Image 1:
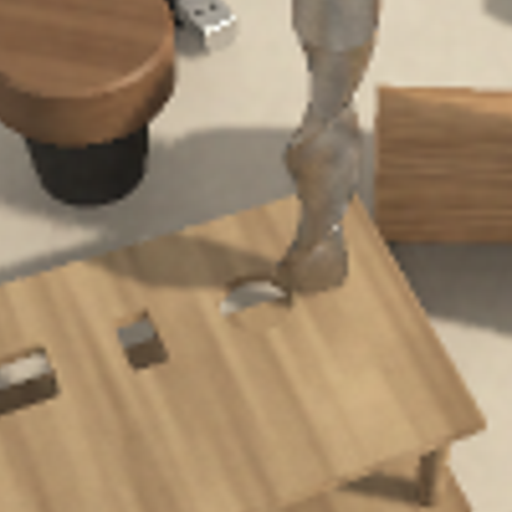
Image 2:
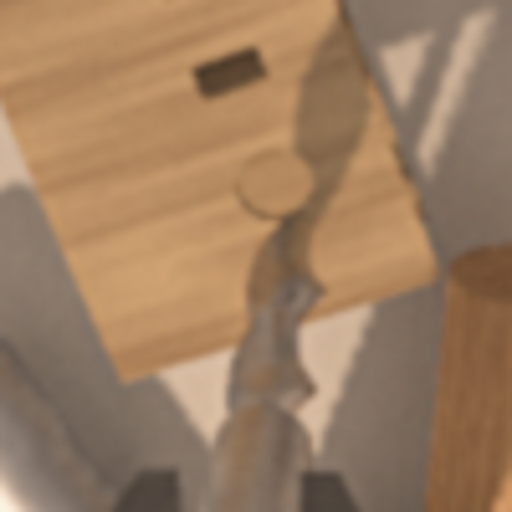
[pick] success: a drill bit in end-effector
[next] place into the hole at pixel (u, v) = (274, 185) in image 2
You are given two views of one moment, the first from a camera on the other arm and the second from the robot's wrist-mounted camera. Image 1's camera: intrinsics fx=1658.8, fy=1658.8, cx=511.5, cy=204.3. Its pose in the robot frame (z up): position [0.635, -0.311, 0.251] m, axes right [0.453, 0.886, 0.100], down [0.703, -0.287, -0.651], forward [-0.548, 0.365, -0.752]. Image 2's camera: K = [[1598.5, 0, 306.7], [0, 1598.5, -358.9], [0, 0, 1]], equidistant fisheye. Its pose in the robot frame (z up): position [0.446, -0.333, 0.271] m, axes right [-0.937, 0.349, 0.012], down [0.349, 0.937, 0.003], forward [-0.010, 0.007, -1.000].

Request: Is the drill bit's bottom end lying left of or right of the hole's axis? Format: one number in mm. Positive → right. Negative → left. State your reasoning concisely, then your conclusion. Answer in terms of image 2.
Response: Leading end at (293, 244), hole at (274, 185)
Gap along the axis ≈ 2.8 mm
Pushed straight in, it lands at (293, 237)
Its miss has a component of 18.8 px right
Scale that way ≈ 6.36 px/mm
Offset = 18.8 / 6.36 = 3.0 mm
So: 3.0
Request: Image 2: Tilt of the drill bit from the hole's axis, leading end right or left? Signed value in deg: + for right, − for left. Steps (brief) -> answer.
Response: Leading end at (293, 244)
50 mm back along its center line: (270, 399)
If it were straight, that would be at (294, 385)
The difference has a component of 24.2 px left
At about 7.86 px/mm, that's 24.2 / 7.86 = 3.1 mm
Its rear end leans asin(3.1 / 50) = 4° that way, so its leading end points right
So: 4
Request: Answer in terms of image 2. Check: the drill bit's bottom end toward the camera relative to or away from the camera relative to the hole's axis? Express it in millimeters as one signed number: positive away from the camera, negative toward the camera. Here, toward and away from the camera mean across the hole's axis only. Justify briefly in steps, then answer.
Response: Image 2: leading end at (293, 244), hole at (274, 185)
Image 1: leading end at (310, 276), hole at (256, 302)
Let g be the gap along the axis, d the offset away from image 2's camera, and s the offset to the right in image 2
s ≈ 3.0 mm
In image 2 it looks 9.3 mm out along the axis: 0.34 g + 0.94 d - 0.02 s = 9.3
In image 1 it looks 3.9 mm out along the axis: 0.61 g - 0.01 d + 0.8 s = 3.9
Solving: g = 2.6 mm, d = 9.0 mm
So: 9.0
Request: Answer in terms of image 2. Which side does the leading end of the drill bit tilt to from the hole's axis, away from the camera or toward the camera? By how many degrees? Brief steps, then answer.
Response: If it were straight, the drill bit would be seen about 22° from end-on
It's seen about 24° from end-on
Its rear end leans 24 - 22 = 2° away from the camera, so its leading end points toward the camera
So: Toward, 2°
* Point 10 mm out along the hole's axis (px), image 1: (255, 264)
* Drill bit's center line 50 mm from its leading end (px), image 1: (329, 75)
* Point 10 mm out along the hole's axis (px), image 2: (274, 207)
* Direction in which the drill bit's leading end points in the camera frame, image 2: [0.05, -0.05, 1.00]
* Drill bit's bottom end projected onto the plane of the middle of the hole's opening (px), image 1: (310, 286)
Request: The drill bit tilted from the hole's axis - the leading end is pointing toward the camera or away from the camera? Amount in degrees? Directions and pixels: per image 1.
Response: Away, 4°
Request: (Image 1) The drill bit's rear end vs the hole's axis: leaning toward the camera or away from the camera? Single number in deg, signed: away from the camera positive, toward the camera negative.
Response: -4
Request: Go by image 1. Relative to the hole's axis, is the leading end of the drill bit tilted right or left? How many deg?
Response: Left, 3°
